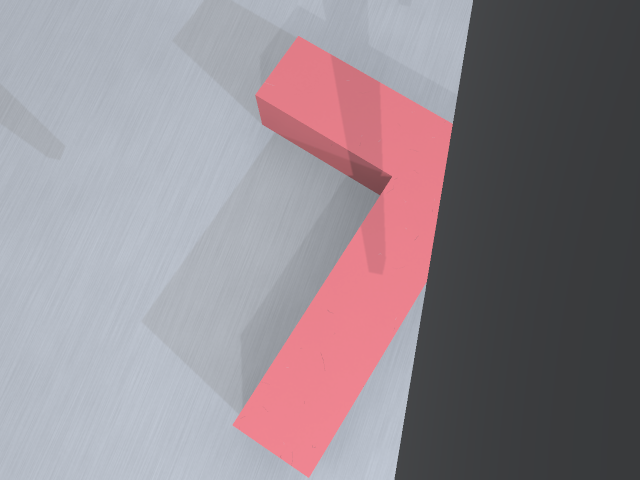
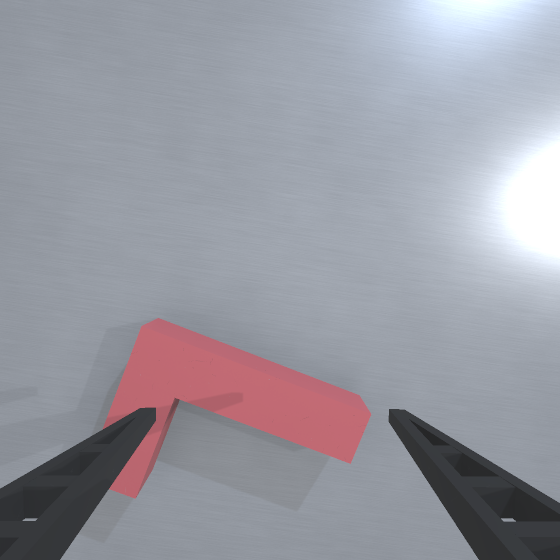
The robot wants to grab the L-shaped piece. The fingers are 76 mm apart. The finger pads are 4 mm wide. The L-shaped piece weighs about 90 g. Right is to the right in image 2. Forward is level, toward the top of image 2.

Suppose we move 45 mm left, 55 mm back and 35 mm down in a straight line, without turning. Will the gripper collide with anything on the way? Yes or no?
No
